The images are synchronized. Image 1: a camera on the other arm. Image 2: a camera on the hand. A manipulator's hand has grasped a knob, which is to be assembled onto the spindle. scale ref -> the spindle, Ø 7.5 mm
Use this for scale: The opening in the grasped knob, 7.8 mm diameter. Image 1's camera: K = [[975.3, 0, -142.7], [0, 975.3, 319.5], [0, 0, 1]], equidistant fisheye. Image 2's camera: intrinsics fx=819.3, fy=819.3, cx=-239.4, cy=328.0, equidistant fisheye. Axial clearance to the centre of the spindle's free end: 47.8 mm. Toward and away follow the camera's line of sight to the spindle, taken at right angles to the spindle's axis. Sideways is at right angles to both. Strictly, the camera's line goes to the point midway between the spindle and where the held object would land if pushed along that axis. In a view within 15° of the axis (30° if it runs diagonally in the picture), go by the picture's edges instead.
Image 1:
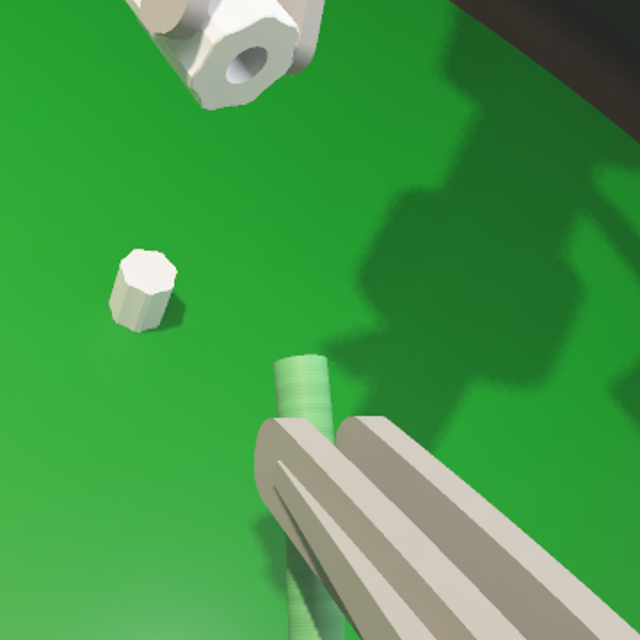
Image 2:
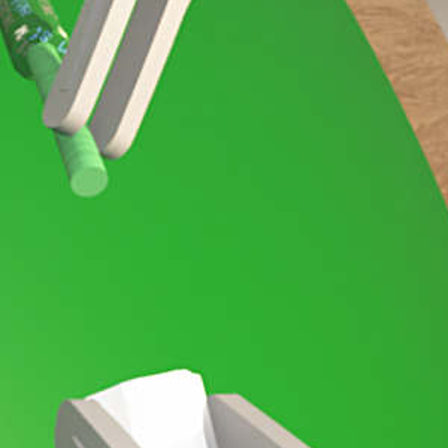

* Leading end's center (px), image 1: (247, 65)
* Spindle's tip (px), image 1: (299, 361)
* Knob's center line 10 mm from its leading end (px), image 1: (214, 23)
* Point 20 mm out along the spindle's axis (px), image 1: (283, 223)
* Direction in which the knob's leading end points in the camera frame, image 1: [0.31, 0.81, -0.50]
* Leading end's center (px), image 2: (137, 391)
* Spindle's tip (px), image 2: (89, 181)
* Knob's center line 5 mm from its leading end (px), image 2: (144, 422)
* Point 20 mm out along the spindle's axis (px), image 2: (113, 253)
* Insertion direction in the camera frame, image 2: [0.07, -0.75, 0.66]
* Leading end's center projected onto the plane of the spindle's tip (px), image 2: (79, 193)
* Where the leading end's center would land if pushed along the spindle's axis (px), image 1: (289, 367)
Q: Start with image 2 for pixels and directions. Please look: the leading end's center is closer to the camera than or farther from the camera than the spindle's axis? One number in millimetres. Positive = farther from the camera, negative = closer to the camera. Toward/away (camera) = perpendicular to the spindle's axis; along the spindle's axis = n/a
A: 2.0
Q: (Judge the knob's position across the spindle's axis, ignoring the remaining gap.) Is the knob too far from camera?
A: Yes
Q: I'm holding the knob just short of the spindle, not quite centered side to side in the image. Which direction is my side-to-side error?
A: Leftward.
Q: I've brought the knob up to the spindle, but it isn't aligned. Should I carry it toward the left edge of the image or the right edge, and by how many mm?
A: The right edge, 2.7 mm
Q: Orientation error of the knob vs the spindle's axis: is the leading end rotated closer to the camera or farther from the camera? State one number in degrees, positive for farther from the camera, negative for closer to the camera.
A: -24
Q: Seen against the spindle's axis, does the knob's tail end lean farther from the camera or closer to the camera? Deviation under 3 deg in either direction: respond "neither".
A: Farther
